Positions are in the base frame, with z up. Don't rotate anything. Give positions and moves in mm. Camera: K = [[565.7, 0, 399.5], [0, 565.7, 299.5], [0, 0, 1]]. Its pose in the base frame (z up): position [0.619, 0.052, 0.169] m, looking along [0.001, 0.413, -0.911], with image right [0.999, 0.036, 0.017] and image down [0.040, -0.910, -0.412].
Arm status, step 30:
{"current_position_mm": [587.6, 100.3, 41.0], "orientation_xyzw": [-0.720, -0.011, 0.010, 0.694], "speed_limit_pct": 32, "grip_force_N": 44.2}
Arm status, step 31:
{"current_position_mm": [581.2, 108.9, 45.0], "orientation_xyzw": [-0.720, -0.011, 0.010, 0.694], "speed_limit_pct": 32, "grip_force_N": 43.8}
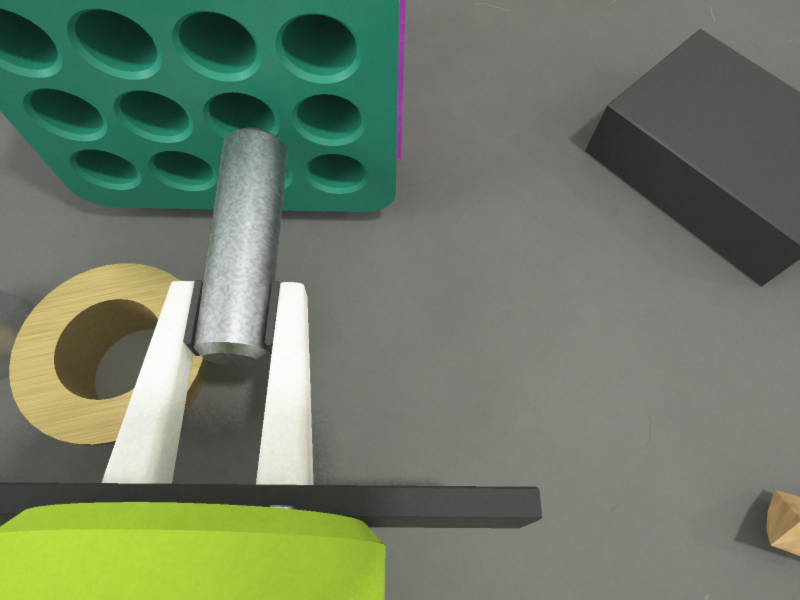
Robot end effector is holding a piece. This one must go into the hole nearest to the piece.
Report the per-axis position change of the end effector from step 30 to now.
[-6.4, 8.6, 4.0]
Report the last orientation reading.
[-0.720, -0.011, 0.010, 0.694]
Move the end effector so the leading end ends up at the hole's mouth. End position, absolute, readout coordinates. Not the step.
[576.4, 115.5, 45.7]
